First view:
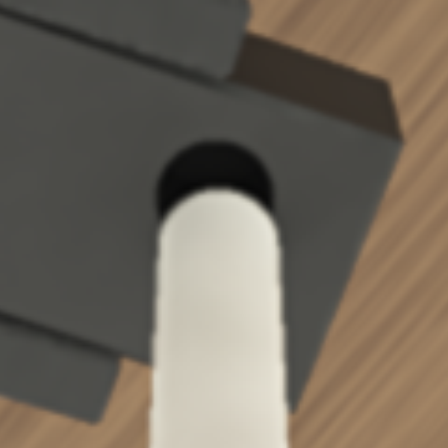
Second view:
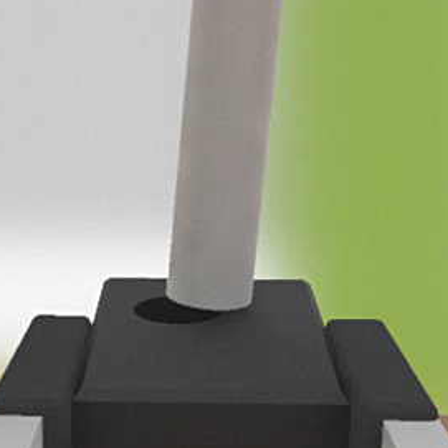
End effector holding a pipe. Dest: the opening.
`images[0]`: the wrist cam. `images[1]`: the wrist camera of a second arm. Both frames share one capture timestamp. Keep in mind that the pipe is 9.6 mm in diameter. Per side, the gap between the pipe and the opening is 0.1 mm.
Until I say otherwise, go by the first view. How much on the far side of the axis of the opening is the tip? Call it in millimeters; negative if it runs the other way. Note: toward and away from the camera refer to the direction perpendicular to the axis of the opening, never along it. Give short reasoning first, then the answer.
The first view: tip at [218, 246], opening at [215, 197]
The second view: tip at [208, 296], opening at [177, 309]
Let g be the gap along the axis, d the offset away from the first view's camera, and s the offset to the right in the first view
s ≈ 0.2 mm
In the first view it looks 4.0 mm out along the axis: 0.31 g + 0.95 d = 4.0
In the second view it looks 1.5 mm out along the axis: 0.95 g + 0.11 d + 0.29 s = 1.5
Solving: g = 1.1 mm, d = 3.9 mm
=> 3.9
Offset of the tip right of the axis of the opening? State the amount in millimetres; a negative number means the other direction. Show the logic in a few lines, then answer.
Tip at [218, 246], opening at [215, 197]
Gap along the axis ≈ 1.1 mm
Pushed straight in, it lands at [218, 242]
Its miss has a component of 2.1 px right
Scale that way ≈ 12.18 px/mm
Offset = 2.1 / 12.18 = 0.2 mm
=> 0.2
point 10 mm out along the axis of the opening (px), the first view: [216, 238]
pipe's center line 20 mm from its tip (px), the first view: [218, 353]
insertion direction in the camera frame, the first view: [-0.01, -0.46, 0.89]
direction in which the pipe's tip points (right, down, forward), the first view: [0.00, -0.52, 0.85]
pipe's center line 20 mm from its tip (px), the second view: [226, 119]
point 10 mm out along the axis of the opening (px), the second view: [178, 222]
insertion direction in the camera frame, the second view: [-0.02, 0.97, 0.24]
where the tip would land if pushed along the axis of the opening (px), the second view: [208, 305]
